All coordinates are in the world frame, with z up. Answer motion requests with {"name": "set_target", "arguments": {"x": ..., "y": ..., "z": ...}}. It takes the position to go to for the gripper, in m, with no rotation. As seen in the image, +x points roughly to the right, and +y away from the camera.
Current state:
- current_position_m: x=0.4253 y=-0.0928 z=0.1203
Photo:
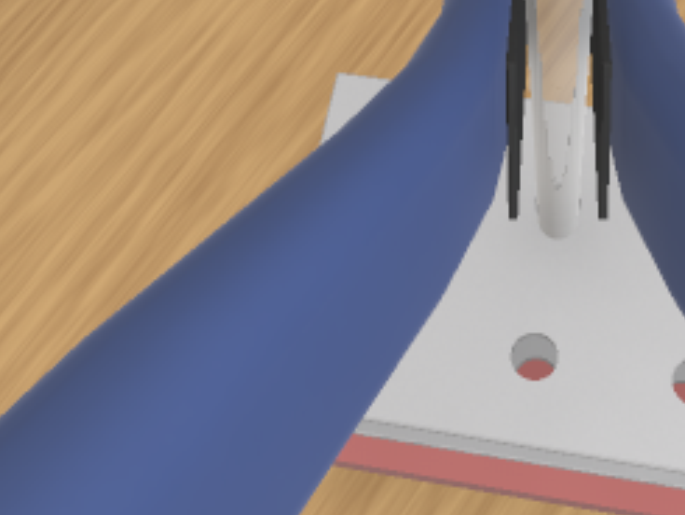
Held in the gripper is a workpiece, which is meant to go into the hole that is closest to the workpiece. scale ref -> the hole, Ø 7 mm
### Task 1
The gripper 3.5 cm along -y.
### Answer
{"name": "set_target", "arguments": {"x": 0.4253, "y": -0.1278, "z": 0.1203}}

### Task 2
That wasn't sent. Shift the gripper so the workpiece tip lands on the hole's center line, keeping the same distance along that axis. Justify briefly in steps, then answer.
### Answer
Now at x=0.4253 y=-0.0928 z=0.1203
Move by x=-0.0001 y=0.0027 z=0.0000
x: 0.4253 - 0.0001 = 0.4252
y: -0.0928 + 0.0027 = -0.0901
z: 0.1203 + 0.0000 = 0.1203
So: {"name": "set_target", "arguments": {"x": 0.4252, "y": -0.0901, "z": 0.1203}}
